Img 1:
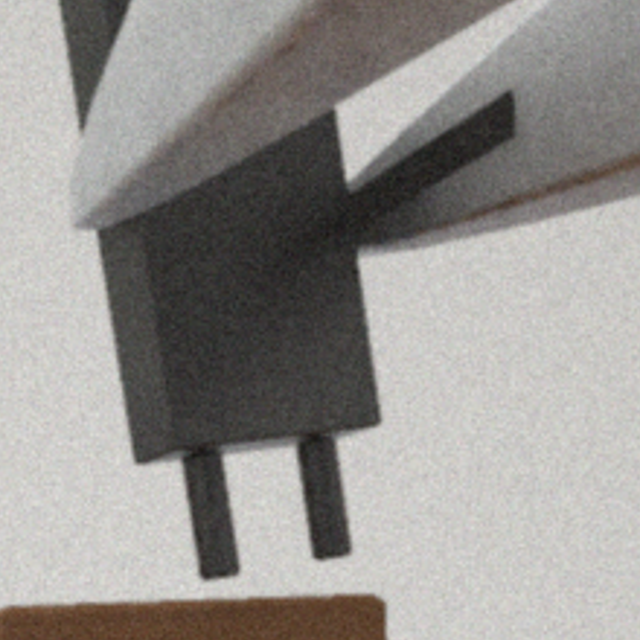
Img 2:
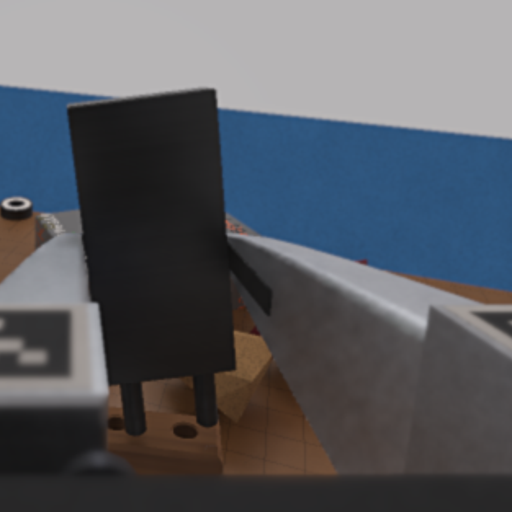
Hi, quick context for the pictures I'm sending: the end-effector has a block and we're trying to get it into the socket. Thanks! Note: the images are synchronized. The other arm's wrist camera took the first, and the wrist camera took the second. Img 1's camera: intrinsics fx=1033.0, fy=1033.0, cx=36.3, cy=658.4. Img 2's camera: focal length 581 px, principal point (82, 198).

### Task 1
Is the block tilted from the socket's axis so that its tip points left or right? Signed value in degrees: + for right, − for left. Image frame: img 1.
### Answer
6
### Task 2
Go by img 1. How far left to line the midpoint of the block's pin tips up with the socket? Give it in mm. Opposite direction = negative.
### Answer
6.6
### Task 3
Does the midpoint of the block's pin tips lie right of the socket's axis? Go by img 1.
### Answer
Yes
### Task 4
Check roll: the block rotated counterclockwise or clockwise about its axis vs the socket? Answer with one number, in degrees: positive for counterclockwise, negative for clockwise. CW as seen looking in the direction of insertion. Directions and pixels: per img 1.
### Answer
11
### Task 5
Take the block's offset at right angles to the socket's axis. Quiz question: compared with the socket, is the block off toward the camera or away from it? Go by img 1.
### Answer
Toward it
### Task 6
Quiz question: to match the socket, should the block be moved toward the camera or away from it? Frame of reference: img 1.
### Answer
Away from it
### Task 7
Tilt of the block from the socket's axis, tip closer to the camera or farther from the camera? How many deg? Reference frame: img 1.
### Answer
Farther, 4°
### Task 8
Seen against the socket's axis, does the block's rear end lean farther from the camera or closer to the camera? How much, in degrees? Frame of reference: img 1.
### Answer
Closer, 4°
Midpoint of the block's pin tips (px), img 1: (278, 569)
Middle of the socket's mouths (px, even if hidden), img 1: (226, 600)
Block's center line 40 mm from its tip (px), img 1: (229, 251)
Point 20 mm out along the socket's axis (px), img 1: (220, 447)
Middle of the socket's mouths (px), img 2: (150, 426)
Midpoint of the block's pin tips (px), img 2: (171, 426)
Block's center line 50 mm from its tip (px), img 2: (151, 227)
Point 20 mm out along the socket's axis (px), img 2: (153, 353)
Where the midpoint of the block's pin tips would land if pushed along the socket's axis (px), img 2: (171, 440)
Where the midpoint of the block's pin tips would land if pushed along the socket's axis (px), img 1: (279, 597)
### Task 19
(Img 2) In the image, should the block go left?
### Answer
Yes
